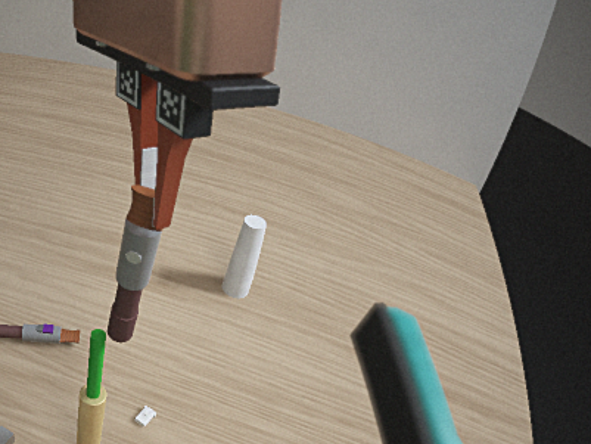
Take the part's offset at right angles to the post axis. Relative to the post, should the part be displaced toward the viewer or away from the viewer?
Away from the viewer

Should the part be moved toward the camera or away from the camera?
away from the camera

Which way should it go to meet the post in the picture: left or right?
Left

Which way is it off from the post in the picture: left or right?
Right

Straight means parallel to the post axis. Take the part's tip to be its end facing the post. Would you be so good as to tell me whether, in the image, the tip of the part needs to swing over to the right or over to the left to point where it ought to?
It needs to swing 3° over to the right.

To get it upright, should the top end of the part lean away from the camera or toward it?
away

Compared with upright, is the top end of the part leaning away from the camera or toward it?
toward

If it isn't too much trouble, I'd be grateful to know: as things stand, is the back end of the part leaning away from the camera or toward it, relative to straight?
Toward
